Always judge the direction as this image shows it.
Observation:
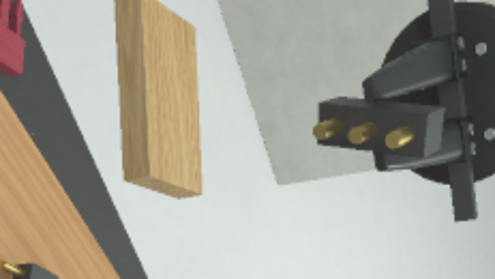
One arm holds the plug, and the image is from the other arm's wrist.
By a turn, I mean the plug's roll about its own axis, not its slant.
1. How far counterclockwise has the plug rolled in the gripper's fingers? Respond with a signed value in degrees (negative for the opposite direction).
-15

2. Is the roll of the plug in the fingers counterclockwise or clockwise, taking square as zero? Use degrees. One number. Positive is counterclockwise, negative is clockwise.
-15
